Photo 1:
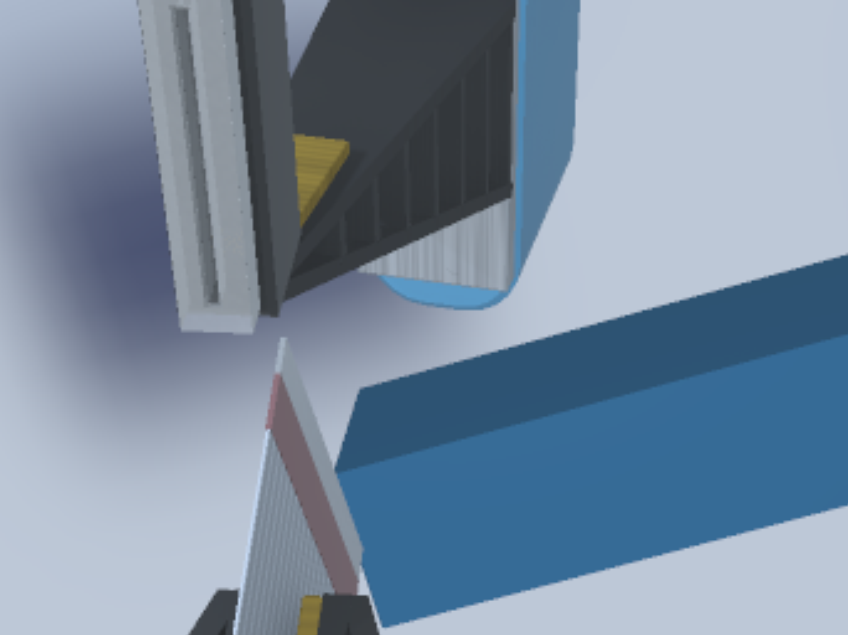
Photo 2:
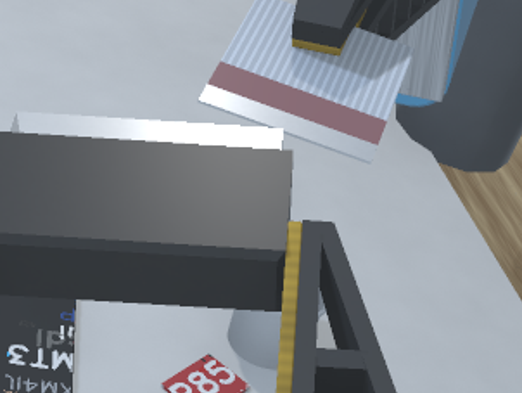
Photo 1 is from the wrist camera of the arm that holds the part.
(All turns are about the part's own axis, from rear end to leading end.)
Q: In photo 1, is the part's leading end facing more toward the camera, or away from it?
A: Away
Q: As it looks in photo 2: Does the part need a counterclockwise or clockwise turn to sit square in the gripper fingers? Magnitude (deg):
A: Counterclockwise, 10 deg
